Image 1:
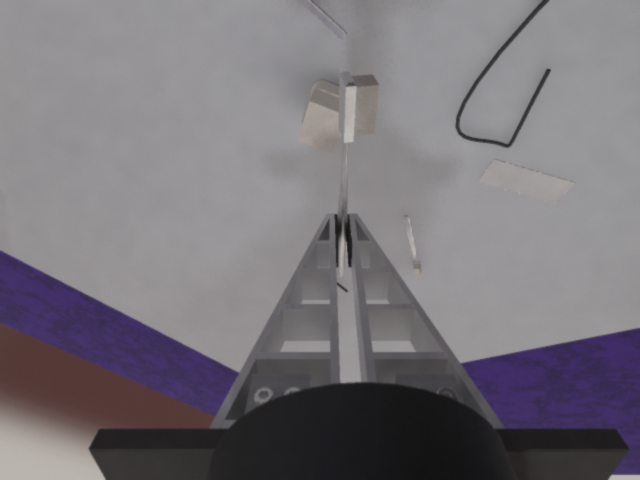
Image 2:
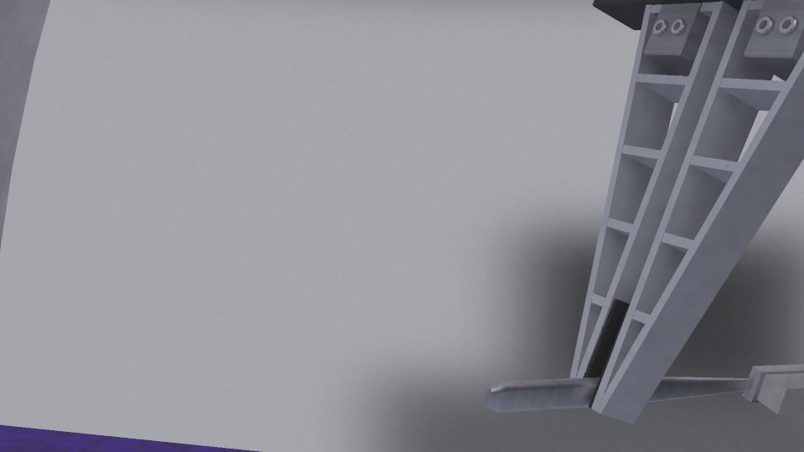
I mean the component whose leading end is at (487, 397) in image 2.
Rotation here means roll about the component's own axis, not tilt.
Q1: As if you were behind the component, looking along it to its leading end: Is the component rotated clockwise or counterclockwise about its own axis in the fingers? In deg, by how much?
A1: 11° counterclockwise
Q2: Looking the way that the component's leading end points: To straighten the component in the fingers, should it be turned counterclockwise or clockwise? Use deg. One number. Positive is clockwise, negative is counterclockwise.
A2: 11
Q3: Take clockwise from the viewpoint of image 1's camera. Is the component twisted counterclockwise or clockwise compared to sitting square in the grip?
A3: counterclockwise
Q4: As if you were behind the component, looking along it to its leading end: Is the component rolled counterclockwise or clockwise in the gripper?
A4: counterclockwise
